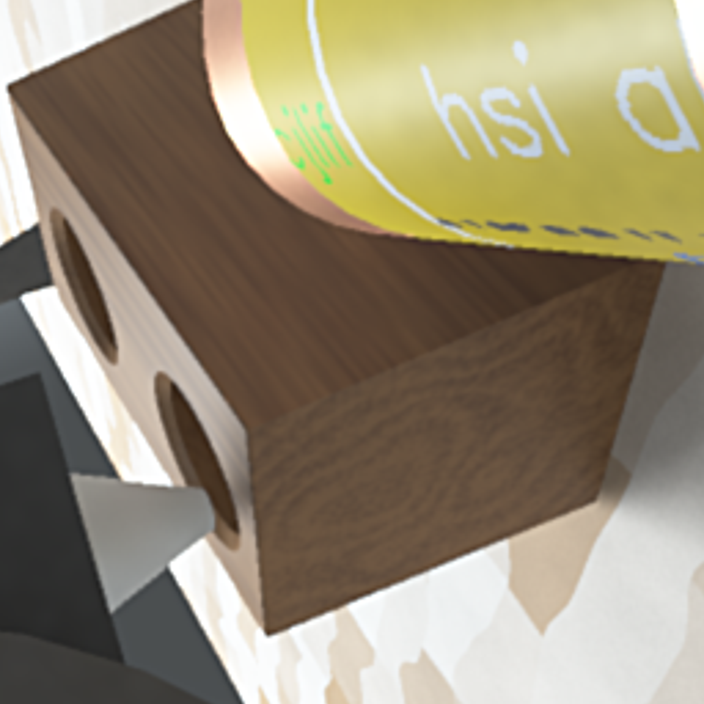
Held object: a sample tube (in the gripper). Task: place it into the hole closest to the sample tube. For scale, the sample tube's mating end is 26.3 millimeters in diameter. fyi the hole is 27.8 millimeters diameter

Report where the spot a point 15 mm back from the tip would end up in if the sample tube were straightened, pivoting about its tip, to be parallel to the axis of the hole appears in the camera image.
(114, 548)
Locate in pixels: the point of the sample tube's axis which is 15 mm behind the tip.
(110, 537)
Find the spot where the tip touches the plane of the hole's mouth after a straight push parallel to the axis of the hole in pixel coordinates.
(231, 498)
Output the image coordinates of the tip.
(206, 509)
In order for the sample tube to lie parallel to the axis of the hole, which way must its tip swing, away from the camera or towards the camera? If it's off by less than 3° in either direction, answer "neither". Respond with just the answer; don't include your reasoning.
neither
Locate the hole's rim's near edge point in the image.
(212, 452)
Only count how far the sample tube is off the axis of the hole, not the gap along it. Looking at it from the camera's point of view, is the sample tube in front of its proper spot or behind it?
front
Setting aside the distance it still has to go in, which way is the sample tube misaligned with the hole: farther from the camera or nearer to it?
Nearer
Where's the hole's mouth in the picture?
(195, 461)
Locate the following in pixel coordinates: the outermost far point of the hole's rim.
(181, 469)
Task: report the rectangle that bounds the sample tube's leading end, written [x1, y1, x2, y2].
[199, 488, 214, 529]
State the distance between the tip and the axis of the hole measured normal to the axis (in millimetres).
15.1 mm
